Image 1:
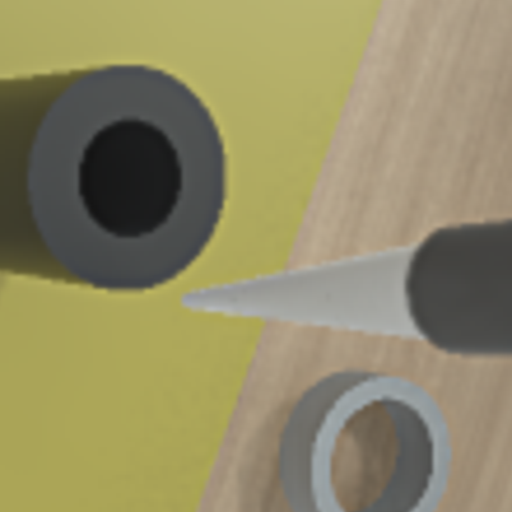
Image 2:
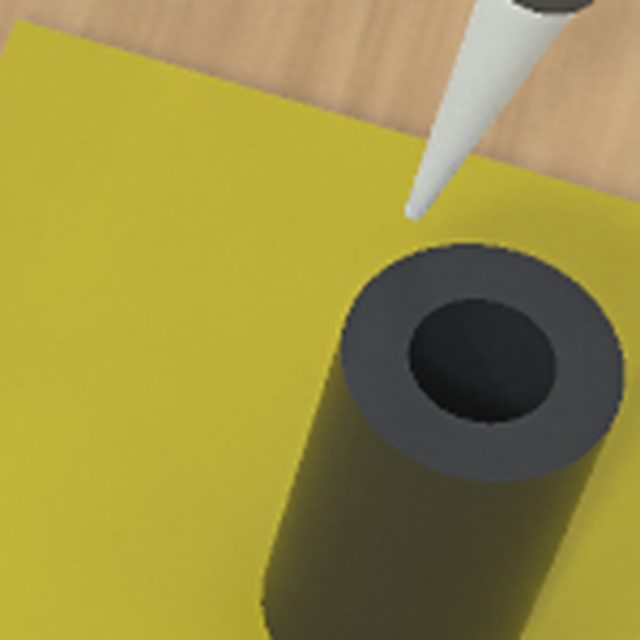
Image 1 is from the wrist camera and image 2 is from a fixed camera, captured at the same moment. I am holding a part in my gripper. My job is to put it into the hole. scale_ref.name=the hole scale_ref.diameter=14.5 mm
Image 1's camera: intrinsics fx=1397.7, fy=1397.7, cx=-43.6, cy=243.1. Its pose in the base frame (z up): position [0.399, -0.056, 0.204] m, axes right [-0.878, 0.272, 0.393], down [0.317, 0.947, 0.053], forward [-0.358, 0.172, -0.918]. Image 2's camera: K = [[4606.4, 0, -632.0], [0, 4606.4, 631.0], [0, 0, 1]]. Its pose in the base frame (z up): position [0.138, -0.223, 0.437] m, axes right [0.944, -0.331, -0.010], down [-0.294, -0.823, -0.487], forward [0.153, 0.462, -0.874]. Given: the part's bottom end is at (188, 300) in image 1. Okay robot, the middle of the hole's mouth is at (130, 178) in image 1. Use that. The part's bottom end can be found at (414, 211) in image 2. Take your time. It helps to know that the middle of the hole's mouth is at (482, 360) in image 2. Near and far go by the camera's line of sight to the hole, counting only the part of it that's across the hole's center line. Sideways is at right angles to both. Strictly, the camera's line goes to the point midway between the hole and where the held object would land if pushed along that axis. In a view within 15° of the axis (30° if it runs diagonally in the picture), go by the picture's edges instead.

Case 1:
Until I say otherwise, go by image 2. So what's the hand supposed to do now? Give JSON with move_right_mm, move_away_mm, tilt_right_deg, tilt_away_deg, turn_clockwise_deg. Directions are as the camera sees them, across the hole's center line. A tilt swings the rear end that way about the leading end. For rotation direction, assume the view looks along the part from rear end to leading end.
{"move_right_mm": 10.9, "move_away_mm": -11.1, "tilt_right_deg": -5, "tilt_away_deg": 5, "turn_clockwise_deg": 0}
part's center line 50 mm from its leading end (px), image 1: (478, 289)
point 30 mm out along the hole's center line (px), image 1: (280, 181)
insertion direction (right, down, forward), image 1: [-0.39, -0.05, 0.92]
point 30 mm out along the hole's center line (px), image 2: (548, 185)
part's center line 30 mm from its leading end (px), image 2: (495, 58)
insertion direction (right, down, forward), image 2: [0.01, 0.49, 0.87]
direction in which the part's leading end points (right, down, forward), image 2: [-0.04, 0.39, 0.92]
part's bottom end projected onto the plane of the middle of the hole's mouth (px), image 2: (405, 238)
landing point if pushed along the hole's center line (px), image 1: (167, 296)
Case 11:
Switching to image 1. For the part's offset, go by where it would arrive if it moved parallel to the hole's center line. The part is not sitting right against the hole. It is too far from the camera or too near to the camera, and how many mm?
Too far from the camera, by 6.9 mm.
